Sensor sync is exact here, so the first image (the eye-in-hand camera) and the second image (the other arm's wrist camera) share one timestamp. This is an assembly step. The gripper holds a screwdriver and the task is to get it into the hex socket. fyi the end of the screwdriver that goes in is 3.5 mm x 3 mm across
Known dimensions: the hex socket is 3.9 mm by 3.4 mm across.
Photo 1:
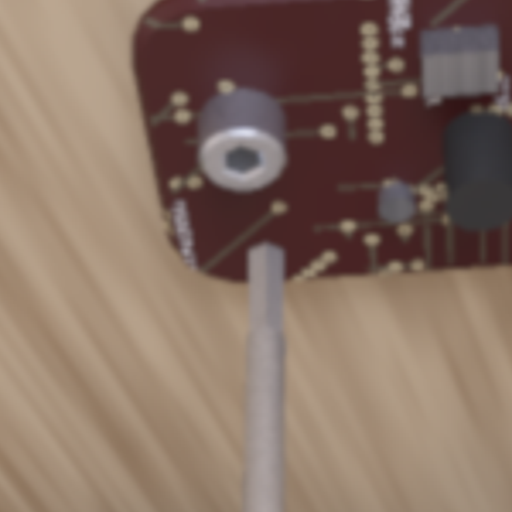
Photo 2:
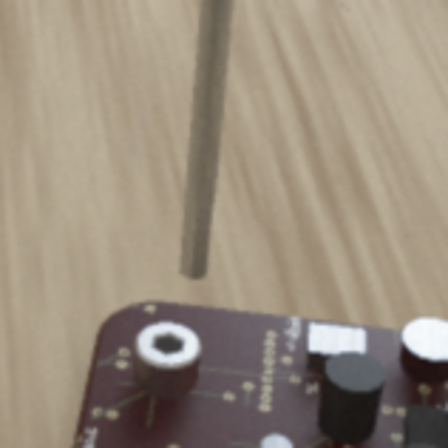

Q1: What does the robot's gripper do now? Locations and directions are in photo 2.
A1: Tilt the screwdriver's tail end 4° nearer to the camera, pivoting on its tip. Turn it 6° anticlockwise, as seen from its tail end. Move the screwdriver 2 mm to the left. Then guide it straight in.

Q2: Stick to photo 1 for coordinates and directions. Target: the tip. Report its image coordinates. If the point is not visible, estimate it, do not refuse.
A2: (266, 255)

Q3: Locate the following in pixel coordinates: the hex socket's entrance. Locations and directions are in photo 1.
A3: (242, 162)

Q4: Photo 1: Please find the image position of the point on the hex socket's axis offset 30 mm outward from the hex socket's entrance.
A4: (241, 430)

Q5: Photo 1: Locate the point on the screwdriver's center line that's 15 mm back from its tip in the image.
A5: (265, 384)

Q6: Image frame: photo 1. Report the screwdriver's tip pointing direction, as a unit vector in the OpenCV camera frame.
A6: [0.01, -0.85, 0.52]

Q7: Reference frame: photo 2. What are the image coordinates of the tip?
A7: (193, 272)

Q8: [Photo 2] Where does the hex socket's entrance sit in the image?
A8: (168, 343)

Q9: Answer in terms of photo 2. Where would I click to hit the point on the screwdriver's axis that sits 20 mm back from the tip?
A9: (206, 119)

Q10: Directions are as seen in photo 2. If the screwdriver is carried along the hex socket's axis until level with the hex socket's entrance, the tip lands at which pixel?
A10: (186, 345)

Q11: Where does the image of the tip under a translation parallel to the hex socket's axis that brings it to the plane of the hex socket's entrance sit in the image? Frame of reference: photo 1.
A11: (266, 161)
